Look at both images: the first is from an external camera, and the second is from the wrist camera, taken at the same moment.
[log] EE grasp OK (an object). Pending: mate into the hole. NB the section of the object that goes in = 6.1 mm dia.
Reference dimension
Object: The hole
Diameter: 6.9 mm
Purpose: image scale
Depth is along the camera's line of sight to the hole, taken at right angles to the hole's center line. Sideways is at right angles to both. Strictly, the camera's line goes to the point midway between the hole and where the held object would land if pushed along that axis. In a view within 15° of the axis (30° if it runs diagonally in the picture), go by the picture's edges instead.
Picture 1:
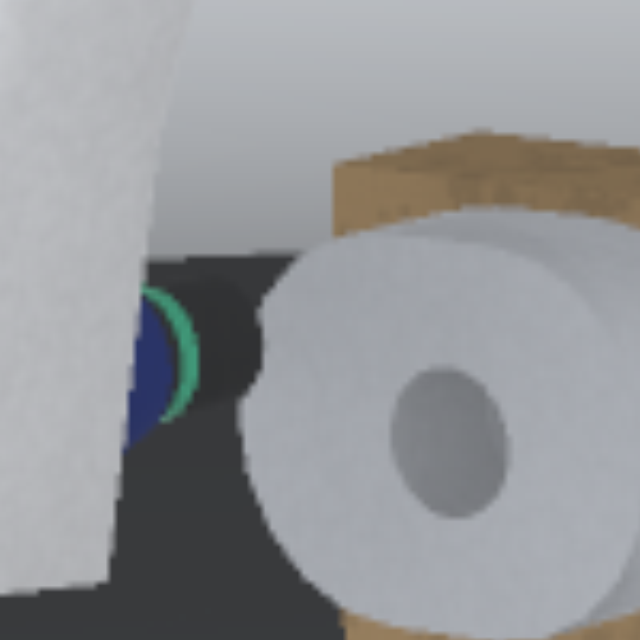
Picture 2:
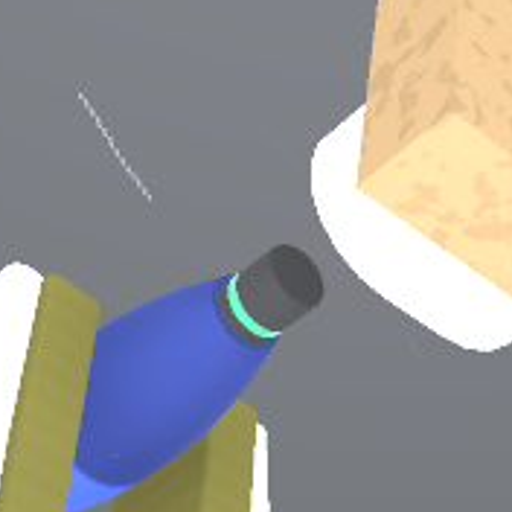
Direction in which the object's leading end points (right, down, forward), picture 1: [0.55, -0.10, 0.83]
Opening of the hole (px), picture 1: (449, 443)
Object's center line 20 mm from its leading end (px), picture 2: (150, 383)
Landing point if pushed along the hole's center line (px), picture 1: (313, 315)
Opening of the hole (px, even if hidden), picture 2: (424, 240)
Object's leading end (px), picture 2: (297, 274)
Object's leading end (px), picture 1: (216, 338)
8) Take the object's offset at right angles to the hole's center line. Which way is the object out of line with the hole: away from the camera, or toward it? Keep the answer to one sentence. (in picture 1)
It is out of line away from the camera.
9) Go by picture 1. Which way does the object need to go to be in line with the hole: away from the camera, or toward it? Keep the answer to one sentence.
It needs to go toward the camera.
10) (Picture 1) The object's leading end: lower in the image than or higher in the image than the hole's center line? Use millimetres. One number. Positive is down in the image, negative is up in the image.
-7.1
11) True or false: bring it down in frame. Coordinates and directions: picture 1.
True
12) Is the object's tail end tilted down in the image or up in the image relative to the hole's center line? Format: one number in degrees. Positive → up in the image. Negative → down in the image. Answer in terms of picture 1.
1
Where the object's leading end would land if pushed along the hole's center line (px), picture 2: (349, 234)
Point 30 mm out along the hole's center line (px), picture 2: (210, 401)
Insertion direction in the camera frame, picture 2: [0.66, -0.49, -0.57]
